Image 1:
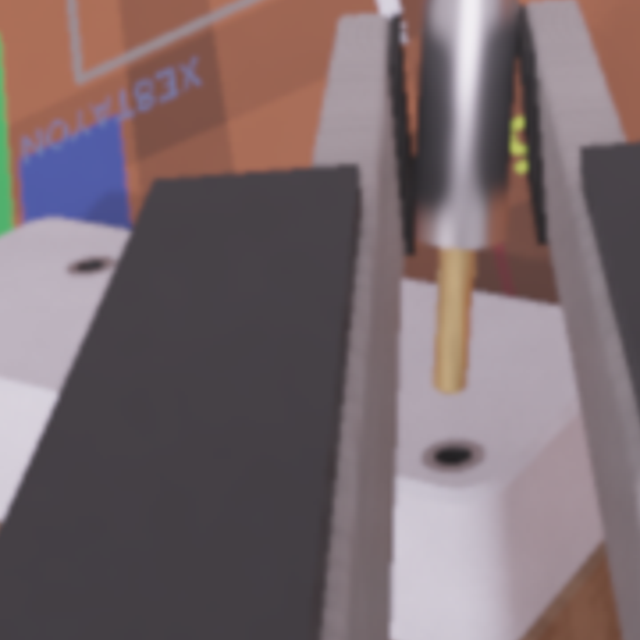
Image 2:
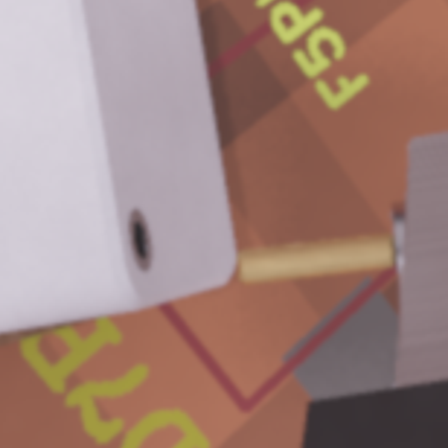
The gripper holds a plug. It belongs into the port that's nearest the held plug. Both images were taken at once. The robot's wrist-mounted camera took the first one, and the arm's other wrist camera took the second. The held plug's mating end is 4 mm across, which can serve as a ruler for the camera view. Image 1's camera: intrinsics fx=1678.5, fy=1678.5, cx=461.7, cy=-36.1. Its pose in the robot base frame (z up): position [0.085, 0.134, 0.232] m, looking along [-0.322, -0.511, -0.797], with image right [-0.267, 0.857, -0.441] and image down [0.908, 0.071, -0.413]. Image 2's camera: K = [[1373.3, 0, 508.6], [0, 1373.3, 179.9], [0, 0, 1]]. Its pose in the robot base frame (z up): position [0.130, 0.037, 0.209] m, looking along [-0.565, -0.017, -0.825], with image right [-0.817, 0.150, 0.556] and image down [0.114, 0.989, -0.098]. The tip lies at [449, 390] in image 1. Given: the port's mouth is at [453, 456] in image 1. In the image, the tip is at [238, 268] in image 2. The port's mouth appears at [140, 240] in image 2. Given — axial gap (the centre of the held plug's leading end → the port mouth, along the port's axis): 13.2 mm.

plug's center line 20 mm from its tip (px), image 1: [459, 216]
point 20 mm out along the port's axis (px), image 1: [440, 300]
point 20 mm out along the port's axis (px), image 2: [303, 213]
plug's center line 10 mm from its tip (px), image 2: [326, 257]
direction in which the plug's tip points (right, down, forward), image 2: [-0.99, 0.11, -0.10]
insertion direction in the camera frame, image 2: [-0.98, 0.16, 0.06]
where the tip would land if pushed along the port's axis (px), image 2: [125, 286]
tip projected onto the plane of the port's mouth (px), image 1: [458, 495]

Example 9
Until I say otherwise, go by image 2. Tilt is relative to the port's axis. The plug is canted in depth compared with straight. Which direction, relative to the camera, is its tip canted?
Toward the camera

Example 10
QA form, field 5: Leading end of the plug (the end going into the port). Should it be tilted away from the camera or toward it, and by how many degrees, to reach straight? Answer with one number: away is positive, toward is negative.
10°

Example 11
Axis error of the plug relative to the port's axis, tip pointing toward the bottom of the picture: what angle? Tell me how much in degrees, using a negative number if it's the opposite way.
-3

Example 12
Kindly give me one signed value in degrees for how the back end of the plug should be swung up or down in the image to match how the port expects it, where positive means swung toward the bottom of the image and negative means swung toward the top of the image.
-3°

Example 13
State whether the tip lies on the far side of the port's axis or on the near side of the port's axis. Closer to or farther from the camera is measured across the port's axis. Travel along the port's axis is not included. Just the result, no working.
near side

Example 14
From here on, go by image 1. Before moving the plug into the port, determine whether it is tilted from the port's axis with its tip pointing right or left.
left

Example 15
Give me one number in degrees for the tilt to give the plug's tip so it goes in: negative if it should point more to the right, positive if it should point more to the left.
-8°
